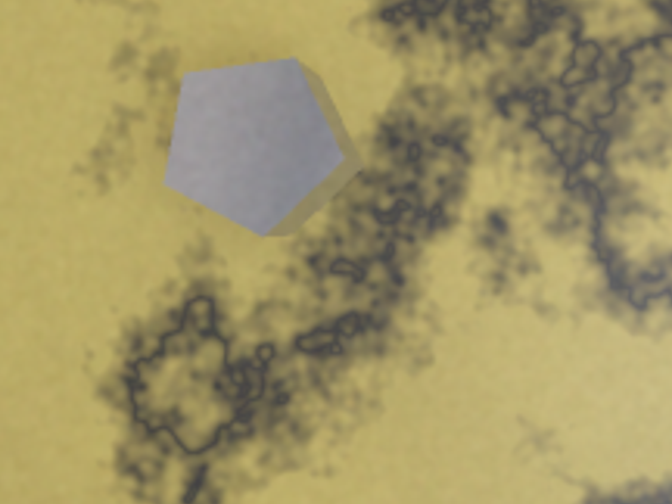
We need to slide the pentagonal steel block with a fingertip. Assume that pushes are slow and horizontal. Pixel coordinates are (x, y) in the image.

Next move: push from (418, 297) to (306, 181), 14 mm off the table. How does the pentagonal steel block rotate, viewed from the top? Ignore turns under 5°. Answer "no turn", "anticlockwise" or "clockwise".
no turn
